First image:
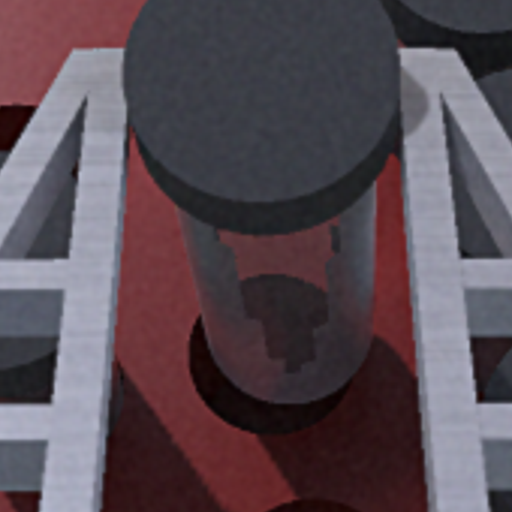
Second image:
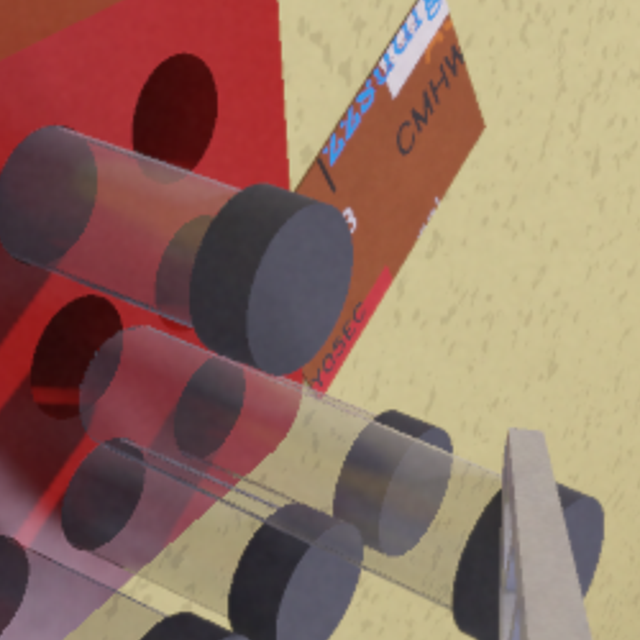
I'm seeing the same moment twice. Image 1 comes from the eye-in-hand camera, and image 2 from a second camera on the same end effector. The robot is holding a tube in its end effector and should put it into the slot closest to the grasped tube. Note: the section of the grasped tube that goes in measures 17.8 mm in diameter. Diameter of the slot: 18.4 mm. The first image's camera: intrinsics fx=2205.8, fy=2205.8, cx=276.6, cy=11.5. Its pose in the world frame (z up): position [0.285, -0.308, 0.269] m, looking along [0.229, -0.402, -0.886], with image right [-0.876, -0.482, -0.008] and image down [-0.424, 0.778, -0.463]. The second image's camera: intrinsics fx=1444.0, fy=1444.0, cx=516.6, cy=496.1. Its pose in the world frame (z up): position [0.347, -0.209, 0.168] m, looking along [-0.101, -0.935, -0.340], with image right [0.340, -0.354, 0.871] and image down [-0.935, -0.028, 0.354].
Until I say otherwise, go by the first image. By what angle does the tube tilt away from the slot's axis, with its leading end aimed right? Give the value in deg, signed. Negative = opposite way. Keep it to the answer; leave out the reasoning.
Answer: 2
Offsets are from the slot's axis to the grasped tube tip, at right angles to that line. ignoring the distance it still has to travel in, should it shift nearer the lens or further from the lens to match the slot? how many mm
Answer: nearer the lens, 0.8 mm
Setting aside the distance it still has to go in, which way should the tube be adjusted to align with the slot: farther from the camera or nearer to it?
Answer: Nearer
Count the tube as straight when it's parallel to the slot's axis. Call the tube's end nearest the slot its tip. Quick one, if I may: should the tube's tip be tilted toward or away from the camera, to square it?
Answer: Toward
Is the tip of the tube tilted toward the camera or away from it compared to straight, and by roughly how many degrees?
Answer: Away from the camera, 4°
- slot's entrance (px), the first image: [272, 353]
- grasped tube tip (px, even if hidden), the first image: [289, 323]
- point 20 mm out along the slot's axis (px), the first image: [270, 288]
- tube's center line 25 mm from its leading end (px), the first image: [281, 252]
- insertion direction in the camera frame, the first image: [0.01, 0.46, 0.89]
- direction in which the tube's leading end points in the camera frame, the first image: [0.04, 0.40, 0.92]
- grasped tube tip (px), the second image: [122, 384]
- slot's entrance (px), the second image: [78, 357]
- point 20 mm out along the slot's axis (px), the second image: [192, 405]
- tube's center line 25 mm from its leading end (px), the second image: [260, 446]
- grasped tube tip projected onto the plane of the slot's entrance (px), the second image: [83, 367]
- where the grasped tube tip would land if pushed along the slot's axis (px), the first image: [290, 345]
